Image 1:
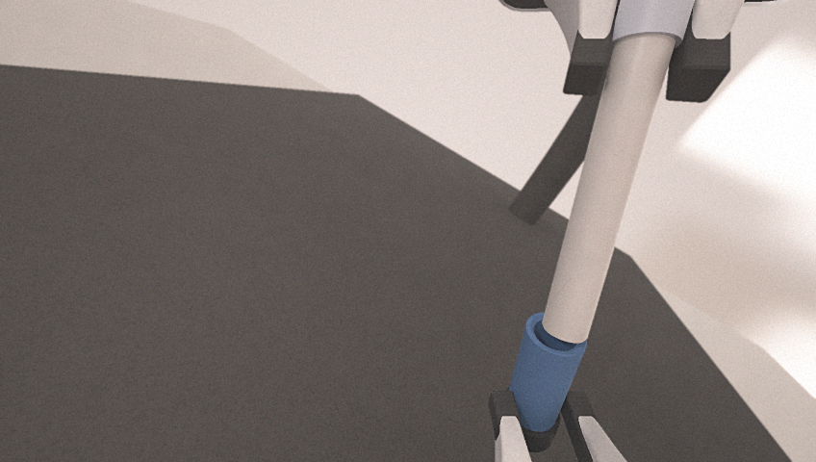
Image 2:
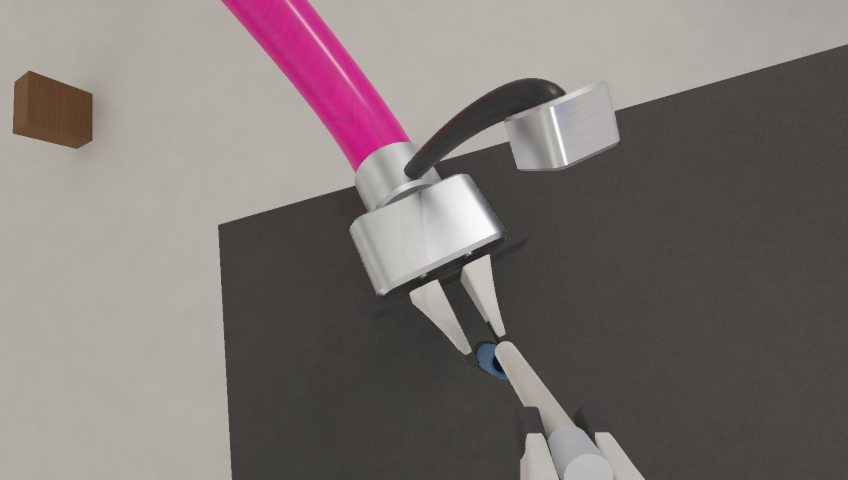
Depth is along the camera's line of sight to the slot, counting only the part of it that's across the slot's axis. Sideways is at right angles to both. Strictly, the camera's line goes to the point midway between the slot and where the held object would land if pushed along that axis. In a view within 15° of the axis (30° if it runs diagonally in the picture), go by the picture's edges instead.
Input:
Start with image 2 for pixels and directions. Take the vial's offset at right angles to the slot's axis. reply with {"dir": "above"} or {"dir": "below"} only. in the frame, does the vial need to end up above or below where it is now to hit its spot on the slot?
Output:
{"dir": "below"}

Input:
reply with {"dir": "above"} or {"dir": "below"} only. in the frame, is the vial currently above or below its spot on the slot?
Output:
{"dir": "above"}

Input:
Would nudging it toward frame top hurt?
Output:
Yes

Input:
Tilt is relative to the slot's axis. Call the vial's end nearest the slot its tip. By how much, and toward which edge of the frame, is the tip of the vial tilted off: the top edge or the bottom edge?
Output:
19° toward the top edge

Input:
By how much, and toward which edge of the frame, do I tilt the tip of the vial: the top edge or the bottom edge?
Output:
19° toward the bottom edge

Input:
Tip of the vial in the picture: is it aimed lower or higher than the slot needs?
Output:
higher

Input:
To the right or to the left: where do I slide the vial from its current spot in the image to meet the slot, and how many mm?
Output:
To the right, 0.9 mm
